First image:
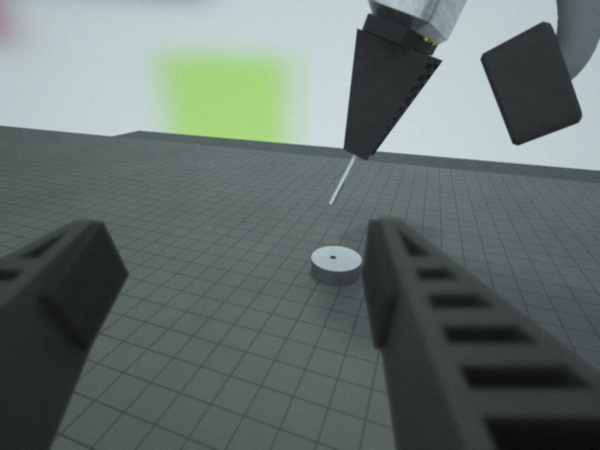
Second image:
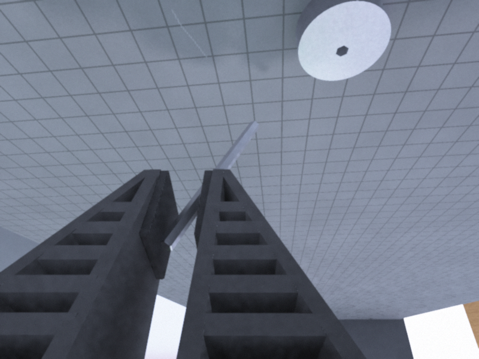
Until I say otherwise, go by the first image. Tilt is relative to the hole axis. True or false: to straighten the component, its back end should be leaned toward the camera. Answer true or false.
true
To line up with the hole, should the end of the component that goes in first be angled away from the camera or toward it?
away
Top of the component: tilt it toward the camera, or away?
Toward
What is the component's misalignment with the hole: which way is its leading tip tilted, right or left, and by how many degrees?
Left, 24 degrees
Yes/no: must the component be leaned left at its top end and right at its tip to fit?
yes
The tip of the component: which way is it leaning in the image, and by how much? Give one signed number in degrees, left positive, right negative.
24°
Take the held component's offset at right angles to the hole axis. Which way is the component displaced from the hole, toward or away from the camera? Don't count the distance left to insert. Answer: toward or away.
away
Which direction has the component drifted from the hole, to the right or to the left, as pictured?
It has drifted to the left.
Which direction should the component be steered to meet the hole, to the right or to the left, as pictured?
It should be steered to the right.
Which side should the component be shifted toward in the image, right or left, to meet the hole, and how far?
Right, 2.9 mm
